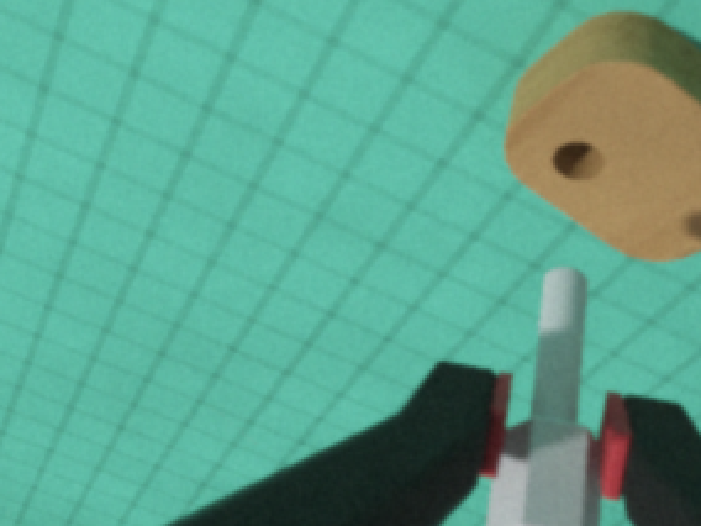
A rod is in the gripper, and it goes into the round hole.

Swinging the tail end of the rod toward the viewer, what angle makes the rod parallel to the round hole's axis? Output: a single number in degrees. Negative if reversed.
6.6
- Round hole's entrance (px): (578,161)
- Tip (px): (566,276)
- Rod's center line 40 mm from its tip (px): (545,510)
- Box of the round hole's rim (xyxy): [552, 141, 604, 180]
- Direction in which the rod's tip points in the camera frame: [0.12, -0.80, 0.59]
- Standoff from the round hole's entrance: 27.6 mm
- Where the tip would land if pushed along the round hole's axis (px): (581,162)
